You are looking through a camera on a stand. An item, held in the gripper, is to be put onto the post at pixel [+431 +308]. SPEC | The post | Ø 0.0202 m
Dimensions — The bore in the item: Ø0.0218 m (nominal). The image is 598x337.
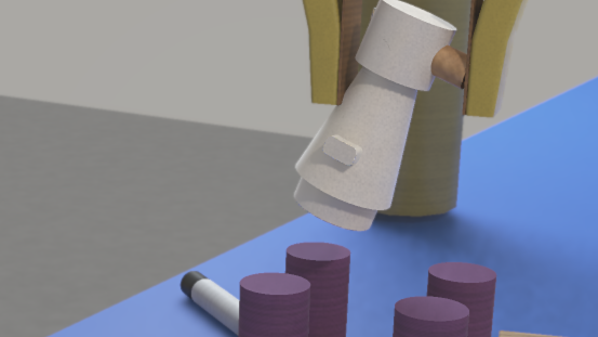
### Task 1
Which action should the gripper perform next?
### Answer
Tilt the item's rear end 20.1° left and 2.7° to the far side, pivoting on its leading end. Shift the item 29.6 mm right and 27.8 mm to the near side. Then guide it straight on.
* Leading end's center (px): (331, 211)
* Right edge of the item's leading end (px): (369, 227)
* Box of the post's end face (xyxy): [394, 296, 469, 321]
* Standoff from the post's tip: 18.1 mm
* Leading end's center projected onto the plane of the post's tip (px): (328, 270)
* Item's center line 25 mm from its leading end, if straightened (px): (335, 126)
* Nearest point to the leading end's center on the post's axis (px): (436, 243)
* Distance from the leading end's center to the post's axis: 40.6 mm
